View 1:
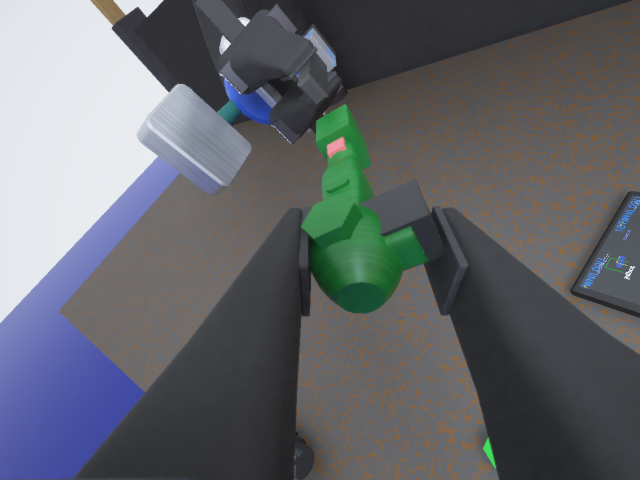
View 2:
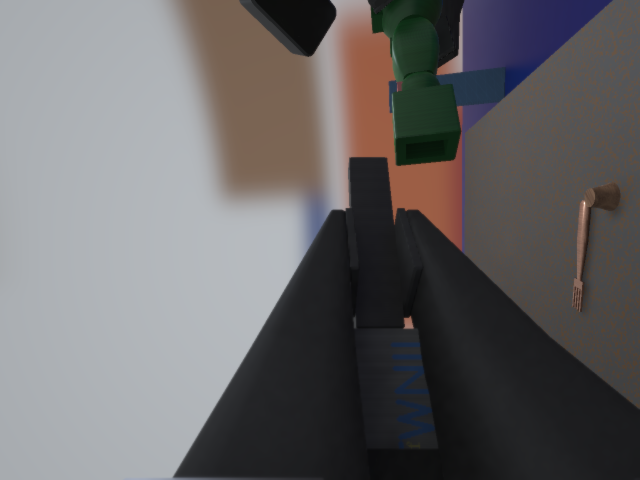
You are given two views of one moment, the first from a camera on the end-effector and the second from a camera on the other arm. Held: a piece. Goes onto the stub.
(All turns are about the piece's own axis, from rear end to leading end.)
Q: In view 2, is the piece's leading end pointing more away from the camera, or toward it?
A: toward

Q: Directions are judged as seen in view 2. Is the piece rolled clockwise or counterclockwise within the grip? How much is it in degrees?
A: 30° clockwise

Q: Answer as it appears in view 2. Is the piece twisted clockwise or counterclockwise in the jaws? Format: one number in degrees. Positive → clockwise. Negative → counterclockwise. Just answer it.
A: 30

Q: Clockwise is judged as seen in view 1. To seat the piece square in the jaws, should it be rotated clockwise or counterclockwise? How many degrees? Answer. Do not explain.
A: 30° clockwise

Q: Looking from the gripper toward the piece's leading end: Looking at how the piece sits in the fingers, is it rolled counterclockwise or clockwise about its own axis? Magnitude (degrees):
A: 30° counterclockwise

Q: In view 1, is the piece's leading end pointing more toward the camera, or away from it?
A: away
